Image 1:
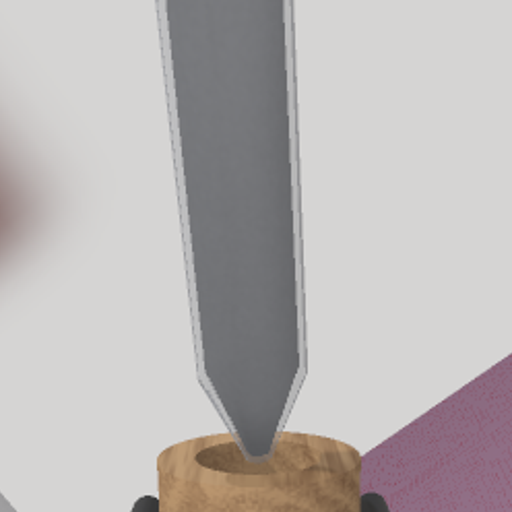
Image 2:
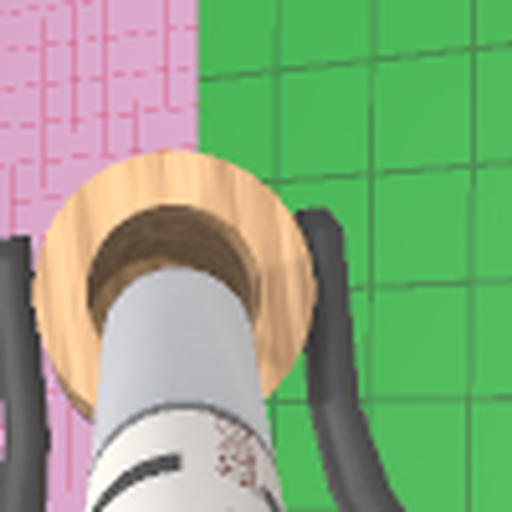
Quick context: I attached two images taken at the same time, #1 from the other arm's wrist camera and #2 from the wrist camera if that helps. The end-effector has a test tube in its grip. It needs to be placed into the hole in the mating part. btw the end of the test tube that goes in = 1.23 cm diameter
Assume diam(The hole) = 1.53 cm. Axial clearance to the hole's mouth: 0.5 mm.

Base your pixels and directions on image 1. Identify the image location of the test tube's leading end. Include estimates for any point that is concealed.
[258, 456]

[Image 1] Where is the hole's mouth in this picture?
[258, 456]

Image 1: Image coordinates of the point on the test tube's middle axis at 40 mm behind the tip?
[231, 95]

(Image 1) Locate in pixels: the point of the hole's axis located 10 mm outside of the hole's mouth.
[257, 373]

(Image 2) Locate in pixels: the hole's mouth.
[174, 292]

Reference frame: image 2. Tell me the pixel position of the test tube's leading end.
[176, 313]

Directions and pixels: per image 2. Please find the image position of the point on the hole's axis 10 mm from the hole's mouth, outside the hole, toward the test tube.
[178, 281]

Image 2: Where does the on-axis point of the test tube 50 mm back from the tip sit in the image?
[183, 473]

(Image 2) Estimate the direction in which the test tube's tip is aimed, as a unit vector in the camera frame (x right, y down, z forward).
[0.00, -0.31, 0.95]

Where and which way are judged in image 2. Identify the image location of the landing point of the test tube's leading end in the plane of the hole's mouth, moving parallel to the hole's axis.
[176, 314]

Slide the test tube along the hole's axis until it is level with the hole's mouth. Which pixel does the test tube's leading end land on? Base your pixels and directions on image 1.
[258, 460]

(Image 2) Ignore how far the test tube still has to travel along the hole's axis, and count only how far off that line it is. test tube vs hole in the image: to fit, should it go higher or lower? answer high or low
high

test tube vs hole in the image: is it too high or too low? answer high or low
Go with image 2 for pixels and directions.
low

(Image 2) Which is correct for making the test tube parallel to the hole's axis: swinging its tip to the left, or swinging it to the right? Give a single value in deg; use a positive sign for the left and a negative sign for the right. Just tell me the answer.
1

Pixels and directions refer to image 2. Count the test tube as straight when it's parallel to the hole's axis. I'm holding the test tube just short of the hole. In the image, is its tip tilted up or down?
Up

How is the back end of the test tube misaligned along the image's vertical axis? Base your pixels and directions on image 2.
Tilted down
